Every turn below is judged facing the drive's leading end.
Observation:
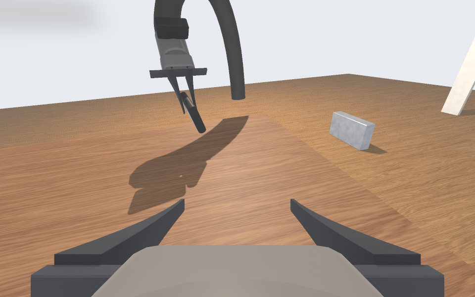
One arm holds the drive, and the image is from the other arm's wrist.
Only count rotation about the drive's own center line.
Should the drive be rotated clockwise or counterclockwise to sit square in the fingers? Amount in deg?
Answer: clockwise, 19°

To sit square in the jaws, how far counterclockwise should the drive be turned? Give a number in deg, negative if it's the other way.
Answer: -19
